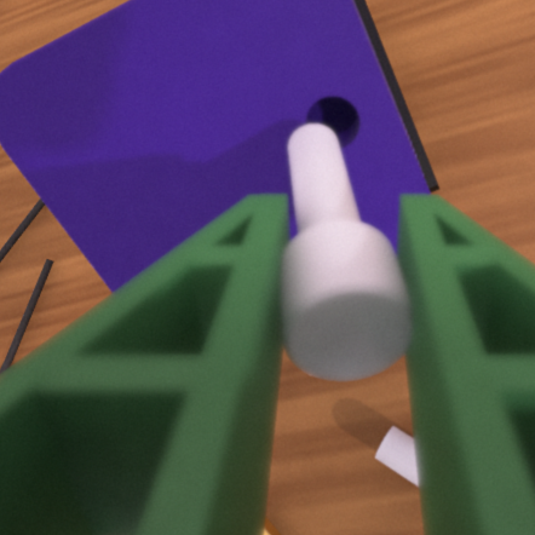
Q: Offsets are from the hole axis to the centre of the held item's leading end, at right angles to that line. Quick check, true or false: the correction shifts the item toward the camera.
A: True
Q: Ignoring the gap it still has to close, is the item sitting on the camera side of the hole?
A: No
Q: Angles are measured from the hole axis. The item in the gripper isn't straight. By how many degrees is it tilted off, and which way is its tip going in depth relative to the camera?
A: 8°, tip toward the camera
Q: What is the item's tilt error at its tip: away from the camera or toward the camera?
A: The tip is off by 8° toward the camera.
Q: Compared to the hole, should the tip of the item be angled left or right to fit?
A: Right.
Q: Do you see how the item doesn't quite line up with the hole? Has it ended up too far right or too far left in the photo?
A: It's ended up too far left.
